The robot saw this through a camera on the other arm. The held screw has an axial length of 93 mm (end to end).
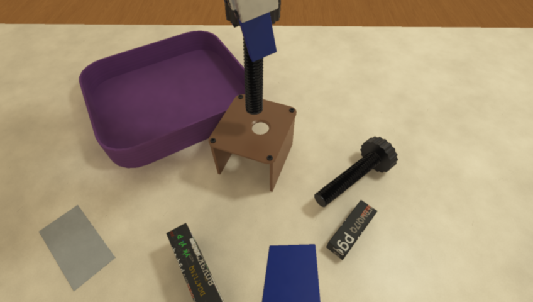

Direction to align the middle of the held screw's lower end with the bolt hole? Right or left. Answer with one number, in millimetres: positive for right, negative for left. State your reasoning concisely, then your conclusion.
Tip at (254, 109), bolt hole at (260, 127)
Gap along the axis ≈ 25.4 mm
Pushed straight in, it lands at (255, 128)
Its miss has a component of 5.0 px left
Scale that way ≈ 1.03 px/mm
Offset = 5.0 / 1.03 = 4.9 mm
So: 4.9
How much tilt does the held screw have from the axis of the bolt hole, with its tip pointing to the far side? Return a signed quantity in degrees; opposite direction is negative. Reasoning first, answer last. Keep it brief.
Tip at (254, 109)
30 mm back along its center line: (253, 80)
If it were straight, that would be at (252, 83)
The difference has a component of 3.5 px to the far side
At about 0.8 px/mm, that's 3.5 / 0.8 = 4.4 mm
Its rear end leans asin(4.4 / 30) = 8° that way, so its tip points to the near side
So: -8
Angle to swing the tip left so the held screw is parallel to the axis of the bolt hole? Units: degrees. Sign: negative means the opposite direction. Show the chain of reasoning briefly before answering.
Tip at (254, 109)
30 mm back along its center line: (253, 80)
If it were straight, that would be at (252, 83)
The difference has a component of 1.5 px right
At about 1.21 px/mm, that's 1.5 / 1.21 = 1.2 mm
Its rear end leans asin(1.2 / 30) = 2° that way, so its tip points left
So: -2
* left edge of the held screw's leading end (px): (246, 109)
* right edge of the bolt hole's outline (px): (268, 126)
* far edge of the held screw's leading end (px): (253, 105)
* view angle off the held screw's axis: 53°
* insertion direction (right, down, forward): [0.01, 0.60, 0.80]
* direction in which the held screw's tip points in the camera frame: [-0.02, 0.71, 0.70]
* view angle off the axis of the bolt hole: 41°
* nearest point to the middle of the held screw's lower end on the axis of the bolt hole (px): (259, 108)
